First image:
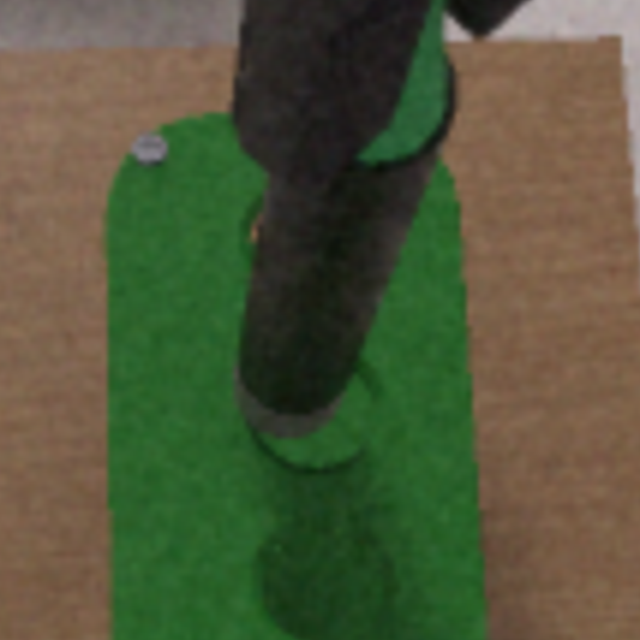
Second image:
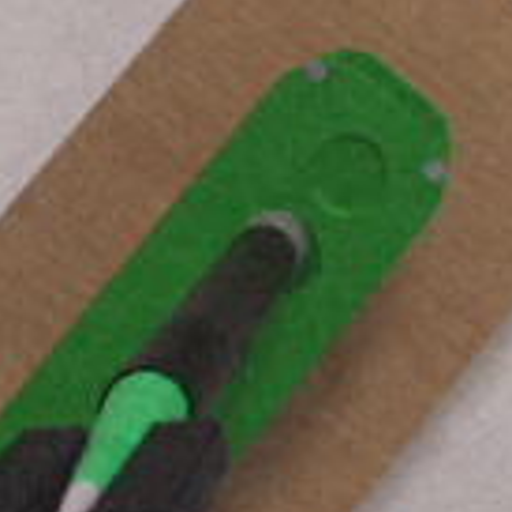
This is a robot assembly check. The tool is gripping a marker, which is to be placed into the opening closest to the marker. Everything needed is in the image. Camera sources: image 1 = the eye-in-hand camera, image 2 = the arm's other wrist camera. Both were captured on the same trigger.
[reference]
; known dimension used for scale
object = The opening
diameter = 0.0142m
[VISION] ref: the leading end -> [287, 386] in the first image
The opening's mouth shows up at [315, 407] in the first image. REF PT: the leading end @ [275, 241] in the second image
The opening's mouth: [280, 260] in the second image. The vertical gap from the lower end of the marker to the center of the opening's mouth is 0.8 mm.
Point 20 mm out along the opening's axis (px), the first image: [330, 347]
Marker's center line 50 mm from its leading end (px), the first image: [328, 240]
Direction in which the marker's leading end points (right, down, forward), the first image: [0.01, 0.19, 0.98]
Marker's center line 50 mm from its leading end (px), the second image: [209, 329]
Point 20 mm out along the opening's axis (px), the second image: [262, 285]
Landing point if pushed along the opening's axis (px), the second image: [275, 240]
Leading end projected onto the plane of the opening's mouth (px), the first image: [287, 389]
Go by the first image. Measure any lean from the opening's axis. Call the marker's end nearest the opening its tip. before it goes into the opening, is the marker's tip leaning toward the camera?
no
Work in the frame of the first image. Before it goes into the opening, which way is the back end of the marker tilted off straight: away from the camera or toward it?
The back end is tilted 4° toward the camera.
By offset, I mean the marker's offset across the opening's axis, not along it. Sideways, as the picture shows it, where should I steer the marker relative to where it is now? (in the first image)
Further right
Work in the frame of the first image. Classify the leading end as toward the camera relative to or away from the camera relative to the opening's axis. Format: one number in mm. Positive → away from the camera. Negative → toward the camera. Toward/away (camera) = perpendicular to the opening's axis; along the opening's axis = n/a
1.5
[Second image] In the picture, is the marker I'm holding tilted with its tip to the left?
No
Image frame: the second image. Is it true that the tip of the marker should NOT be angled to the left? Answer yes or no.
no
